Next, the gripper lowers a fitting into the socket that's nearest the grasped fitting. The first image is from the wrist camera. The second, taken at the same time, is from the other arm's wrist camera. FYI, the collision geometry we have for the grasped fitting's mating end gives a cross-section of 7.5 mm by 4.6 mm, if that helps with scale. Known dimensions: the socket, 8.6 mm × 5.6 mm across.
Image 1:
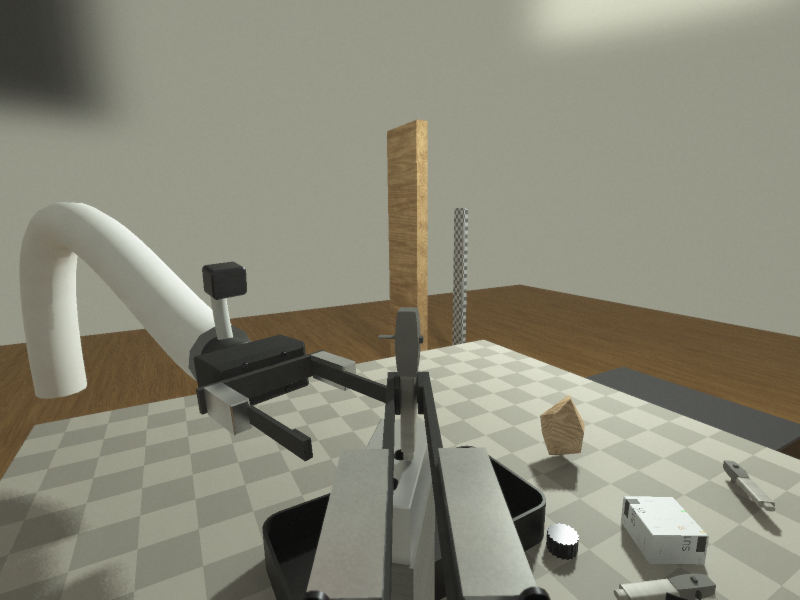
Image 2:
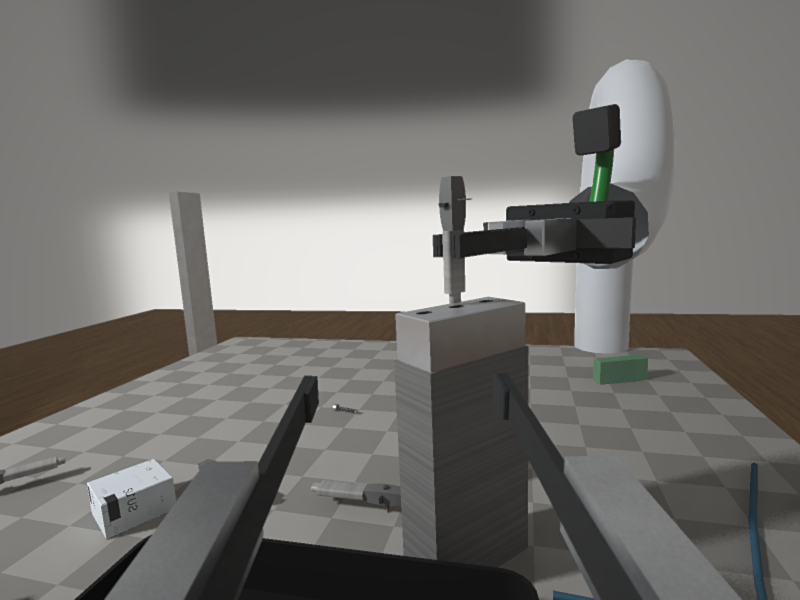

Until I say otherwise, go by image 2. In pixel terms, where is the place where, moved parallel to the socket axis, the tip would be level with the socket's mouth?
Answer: (455, 304)
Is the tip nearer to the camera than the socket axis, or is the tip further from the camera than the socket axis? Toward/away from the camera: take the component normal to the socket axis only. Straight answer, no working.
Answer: Further
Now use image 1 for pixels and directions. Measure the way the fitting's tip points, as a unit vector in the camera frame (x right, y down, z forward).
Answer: [0.01, 0.98, 0.20]
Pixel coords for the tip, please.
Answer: (409, 456)
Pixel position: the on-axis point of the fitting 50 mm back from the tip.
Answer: (408, 350)
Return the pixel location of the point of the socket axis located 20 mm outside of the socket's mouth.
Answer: (400, 414)
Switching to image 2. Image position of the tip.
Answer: (455, 302)
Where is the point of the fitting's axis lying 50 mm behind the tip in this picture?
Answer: (452, 211)
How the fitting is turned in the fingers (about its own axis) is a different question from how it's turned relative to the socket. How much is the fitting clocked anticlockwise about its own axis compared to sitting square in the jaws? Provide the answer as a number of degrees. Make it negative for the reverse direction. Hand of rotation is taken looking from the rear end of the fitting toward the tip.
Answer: -9
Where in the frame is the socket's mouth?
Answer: (456, 306)
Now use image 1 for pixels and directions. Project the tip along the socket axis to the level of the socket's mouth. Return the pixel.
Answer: (409, 459)
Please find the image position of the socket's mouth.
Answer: (400, 454)
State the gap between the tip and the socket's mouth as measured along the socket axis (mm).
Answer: 1.3 mm
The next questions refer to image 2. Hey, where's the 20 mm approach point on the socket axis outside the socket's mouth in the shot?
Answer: (455, 270)
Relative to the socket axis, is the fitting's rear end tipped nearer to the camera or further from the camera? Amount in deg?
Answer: 0°
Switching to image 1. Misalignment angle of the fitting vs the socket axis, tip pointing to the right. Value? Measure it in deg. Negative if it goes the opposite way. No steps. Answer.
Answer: 0
